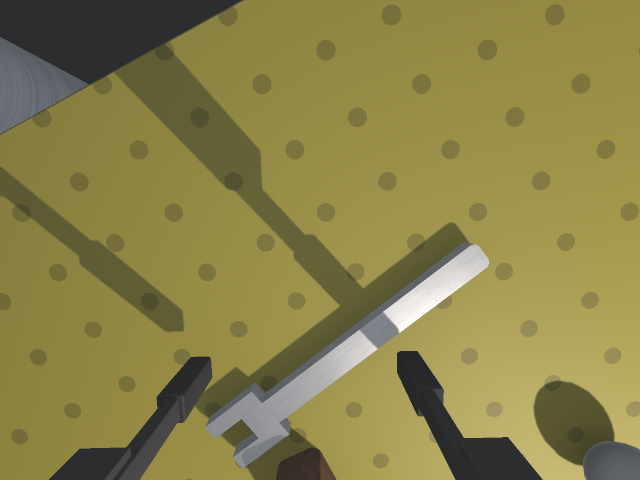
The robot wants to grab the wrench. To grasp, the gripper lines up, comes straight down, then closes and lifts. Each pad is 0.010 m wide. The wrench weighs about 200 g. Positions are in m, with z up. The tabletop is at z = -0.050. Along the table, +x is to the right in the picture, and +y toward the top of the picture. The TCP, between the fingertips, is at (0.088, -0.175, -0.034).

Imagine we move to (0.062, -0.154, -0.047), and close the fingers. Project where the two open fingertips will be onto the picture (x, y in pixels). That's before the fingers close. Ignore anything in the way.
(172, 318) and (344, 314)

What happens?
A finger hits the wrench on the way in.
